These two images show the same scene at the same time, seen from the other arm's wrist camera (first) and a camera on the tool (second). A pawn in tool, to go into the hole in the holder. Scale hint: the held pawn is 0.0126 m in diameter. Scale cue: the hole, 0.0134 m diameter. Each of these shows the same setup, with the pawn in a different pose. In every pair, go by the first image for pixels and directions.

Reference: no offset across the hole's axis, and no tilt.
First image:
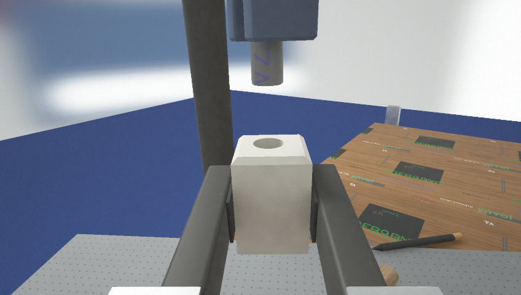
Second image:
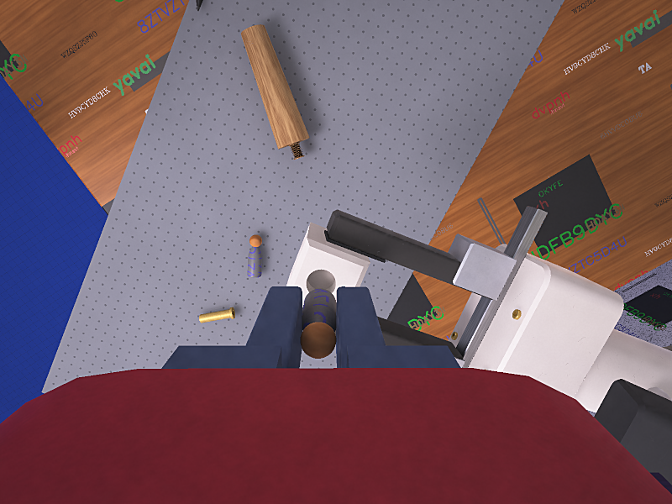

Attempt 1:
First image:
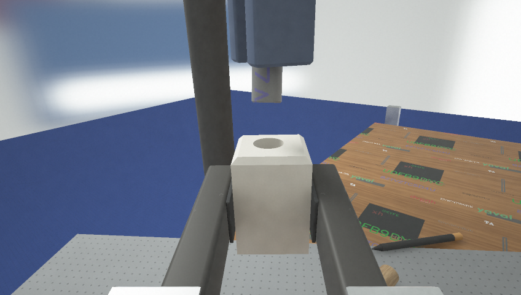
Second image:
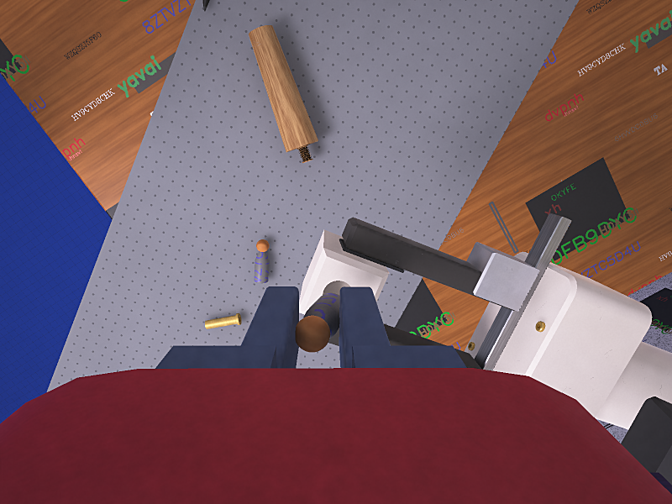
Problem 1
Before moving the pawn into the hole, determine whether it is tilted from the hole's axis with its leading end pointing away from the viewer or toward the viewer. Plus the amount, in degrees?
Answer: toward, 13 deg
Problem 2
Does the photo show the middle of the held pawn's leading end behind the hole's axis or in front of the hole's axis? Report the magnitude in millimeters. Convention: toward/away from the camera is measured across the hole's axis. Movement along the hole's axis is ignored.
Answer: behind, 3.0 mm

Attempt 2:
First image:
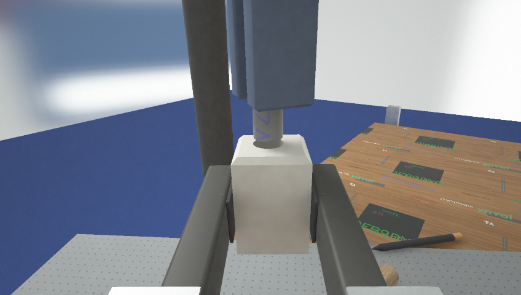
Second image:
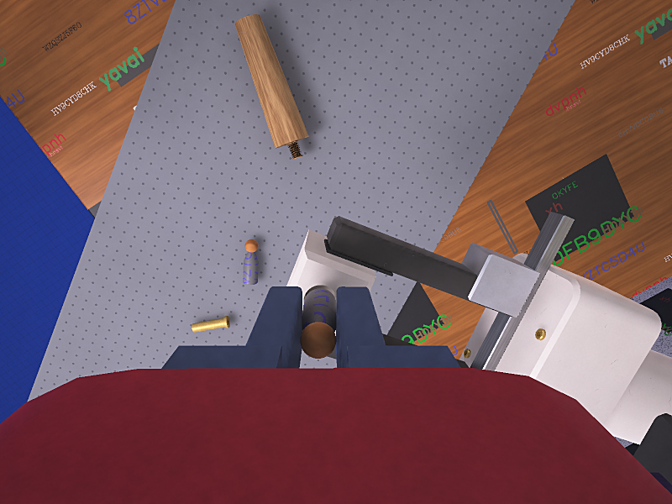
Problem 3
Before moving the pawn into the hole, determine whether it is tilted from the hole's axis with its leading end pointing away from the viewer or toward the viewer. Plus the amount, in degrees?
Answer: 0 deg
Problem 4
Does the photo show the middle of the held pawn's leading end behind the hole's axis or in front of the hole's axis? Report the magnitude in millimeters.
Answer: behind, 0.1 mm

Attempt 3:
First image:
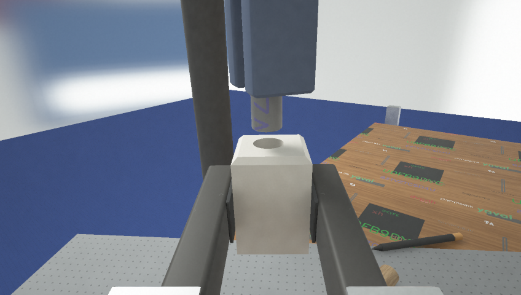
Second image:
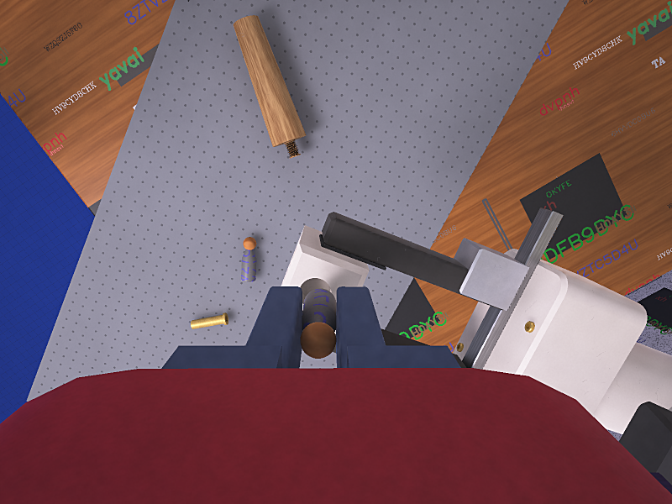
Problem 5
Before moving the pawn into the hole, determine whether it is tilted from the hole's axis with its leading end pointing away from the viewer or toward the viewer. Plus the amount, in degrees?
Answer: 0 deg
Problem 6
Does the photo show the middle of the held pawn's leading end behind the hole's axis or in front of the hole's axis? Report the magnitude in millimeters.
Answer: in front, 2.5 mm
